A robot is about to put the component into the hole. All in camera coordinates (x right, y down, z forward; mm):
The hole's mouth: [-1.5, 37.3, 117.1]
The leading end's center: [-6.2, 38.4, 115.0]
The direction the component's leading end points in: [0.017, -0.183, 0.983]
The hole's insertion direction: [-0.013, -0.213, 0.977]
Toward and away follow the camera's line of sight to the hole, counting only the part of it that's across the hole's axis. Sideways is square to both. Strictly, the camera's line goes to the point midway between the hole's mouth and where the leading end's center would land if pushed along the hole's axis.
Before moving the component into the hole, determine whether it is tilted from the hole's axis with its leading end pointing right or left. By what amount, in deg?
right, 2°
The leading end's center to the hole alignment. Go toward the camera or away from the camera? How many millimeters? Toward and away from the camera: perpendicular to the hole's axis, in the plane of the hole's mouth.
toward, 1 mm
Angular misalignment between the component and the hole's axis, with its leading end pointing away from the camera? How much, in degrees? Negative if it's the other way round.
2
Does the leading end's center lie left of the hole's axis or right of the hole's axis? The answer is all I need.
left
